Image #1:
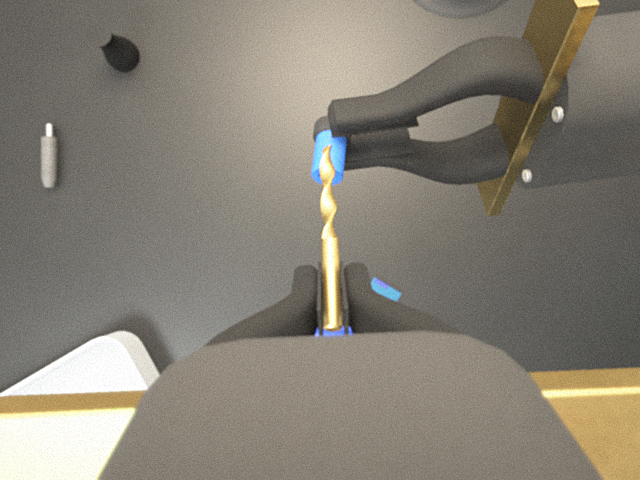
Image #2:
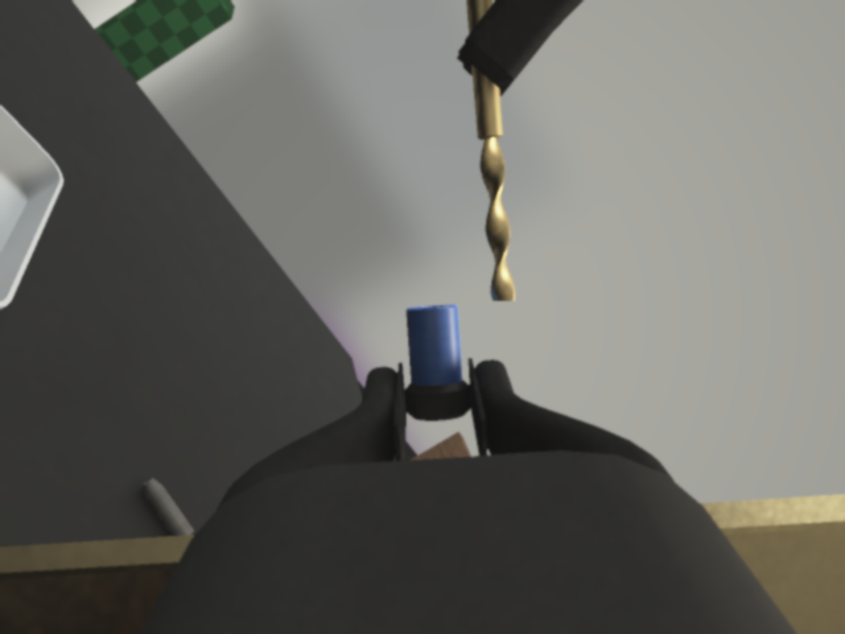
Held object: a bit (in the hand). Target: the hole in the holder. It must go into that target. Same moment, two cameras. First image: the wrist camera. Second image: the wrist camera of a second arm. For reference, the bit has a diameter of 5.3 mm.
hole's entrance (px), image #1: (327, 176)
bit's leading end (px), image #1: (326, 149)
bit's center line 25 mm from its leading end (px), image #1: (329, 214)
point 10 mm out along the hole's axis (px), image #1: (324, 199)
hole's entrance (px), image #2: (431, 306)
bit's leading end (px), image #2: (503, 300)
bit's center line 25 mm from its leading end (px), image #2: (493, 183)
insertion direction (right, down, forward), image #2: [0.07, 1.00, 0.06]
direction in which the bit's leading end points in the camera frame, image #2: [0.10, 0.98, 0.18]
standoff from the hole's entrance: 0 mm
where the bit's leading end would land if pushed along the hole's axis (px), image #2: (503, 301)
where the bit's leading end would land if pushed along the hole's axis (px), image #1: (326, 148)

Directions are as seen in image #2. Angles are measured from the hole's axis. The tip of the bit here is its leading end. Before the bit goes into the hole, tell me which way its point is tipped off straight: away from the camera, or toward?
Away

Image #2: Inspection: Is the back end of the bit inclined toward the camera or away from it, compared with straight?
The back end is inclined 7.2° toward the camera.

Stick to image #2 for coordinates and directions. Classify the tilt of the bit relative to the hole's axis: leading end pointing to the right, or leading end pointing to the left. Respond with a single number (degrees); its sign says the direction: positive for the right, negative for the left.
1.5

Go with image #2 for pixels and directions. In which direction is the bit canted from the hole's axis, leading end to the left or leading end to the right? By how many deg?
1.5° right

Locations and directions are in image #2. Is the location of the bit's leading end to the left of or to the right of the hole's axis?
right

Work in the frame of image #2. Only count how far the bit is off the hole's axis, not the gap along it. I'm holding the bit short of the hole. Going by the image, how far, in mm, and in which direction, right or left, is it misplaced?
16 mm, right
